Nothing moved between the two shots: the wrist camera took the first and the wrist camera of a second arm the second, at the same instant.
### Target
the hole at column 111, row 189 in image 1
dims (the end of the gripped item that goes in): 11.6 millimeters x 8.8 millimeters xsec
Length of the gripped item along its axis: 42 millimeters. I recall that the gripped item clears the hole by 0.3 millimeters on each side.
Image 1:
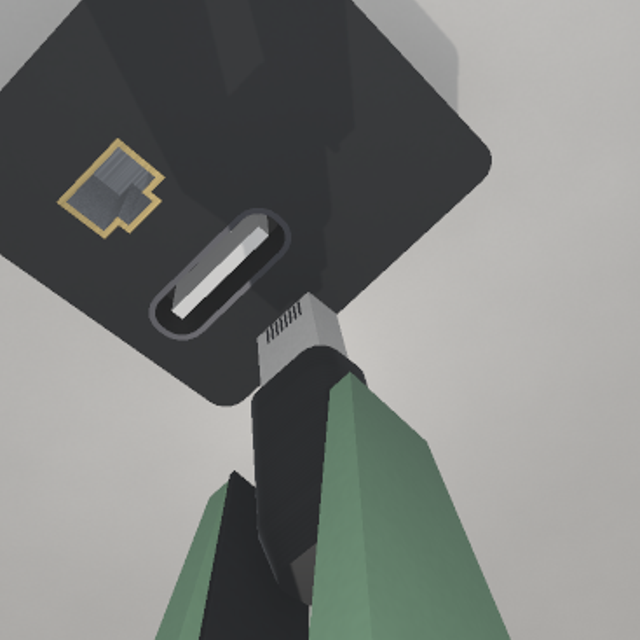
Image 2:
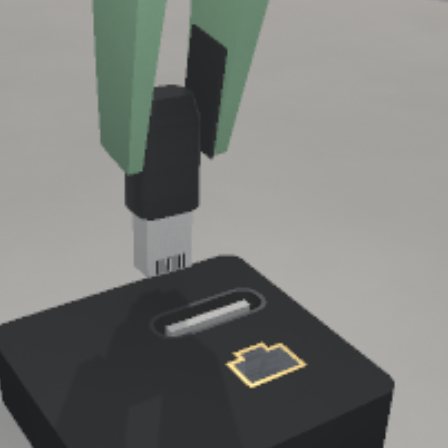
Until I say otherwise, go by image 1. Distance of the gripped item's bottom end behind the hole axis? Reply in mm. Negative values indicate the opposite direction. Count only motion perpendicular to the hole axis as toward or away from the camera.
18
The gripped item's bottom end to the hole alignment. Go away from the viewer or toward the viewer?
Toward
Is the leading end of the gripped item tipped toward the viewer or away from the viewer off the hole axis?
Toward
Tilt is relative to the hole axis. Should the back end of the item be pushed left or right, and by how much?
Left, 1.6°
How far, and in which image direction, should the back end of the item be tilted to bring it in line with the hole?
1.6° to the left
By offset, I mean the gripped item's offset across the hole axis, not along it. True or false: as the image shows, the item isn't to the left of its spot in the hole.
True
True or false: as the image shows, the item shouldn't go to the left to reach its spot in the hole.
False
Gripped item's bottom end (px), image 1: (296, 325)
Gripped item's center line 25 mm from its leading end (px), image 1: (317, 444)
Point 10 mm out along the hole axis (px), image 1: (98, 215)
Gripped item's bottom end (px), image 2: (163, 267)
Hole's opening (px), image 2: (266, 364)
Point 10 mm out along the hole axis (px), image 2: (268, 325)
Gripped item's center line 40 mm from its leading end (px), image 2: (162, 99)
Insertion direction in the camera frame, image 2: [-0.07, 0.84, 0.54]
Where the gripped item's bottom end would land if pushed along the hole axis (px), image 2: (163, 291)
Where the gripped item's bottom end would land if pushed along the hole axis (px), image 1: (293, 303)
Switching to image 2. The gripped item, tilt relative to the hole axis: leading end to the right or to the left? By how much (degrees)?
Right, 0.3°
